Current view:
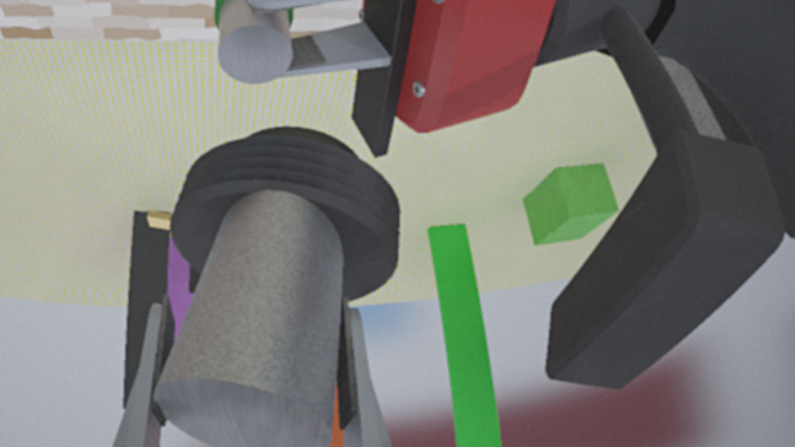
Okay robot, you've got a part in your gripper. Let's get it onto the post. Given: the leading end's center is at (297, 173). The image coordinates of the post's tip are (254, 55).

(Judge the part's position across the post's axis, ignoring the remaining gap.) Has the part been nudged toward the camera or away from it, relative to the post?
Away from it

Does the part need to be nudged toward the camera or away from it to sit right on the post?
Toward it

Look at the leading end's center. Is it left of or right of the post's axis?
right

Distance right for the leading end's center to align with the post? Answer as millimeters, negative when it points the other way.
-9.0

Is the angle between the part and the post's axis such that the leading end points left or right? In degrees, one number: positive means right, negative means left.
12

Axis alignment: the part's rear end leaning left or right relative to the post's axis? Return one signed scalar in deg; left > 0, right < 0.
12

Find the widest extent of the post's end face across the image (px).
75

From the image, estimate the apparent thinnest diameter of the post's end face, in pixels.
59

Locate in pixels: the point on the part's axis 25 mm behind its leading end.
(279, 264)

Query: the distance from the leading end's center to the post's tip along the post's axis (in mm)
37.4

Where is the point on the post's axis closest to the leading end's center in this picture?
(257, 157)

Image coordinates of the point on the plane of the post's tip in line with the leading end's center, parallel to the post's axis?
(288, 71)

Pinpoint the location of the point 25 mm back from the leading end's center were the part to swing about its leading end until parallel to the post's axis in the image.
(305, 265)

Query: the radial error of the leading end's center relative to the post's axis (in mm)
11.0
